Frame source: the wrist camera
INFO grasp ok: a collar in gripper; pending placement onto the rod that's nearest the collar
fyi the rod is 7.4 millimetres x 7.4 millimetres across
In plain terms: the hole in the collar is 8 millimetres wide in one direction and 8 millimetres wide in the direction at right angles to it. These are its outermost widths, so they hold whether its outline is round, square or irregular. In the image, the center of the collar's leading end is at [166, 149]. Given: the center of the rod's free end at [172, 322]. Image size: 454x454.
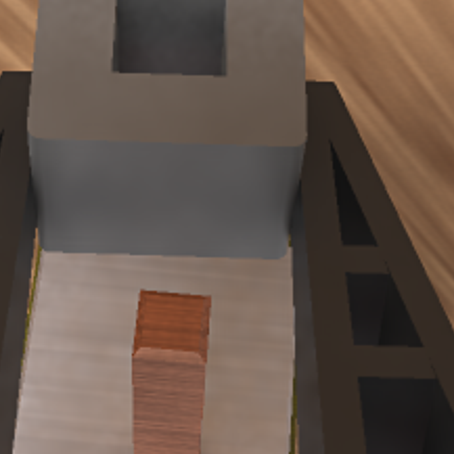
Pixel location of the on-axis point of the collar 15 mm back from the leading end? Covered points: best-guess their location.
[170, 42]

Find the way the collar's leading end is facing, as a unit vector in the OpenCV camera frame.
[-0.03, 0.60, 0.80]

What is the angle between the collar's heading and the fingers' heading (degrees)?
74°

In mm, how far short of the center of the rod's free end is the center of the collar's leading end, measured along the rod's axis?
40.3 mm

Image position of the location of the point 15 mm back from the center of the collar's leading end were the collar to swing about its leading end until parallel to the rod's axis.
[168, 41]

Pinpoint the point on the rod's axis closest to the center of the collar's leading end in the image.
[178, 109]

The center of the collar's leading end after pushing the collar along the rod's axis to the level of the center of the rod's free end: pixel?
[162, 357]

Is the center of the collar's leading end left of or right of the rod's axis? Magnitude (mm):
Left, 0.9 mm

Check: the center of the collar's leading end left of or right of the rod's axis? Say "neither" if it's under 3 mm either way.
neither

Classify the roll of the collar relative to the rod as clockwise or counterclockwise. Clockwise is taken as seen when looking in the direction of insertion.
Counterclockwise

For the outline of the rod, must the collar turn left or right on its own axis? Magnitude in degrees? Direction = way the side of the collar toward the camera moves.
Left, 4°

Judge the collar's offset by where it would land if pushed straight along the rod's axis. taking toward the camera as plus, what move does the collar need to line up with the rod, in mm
-3.7 mm

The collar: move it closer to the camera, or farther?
Farther
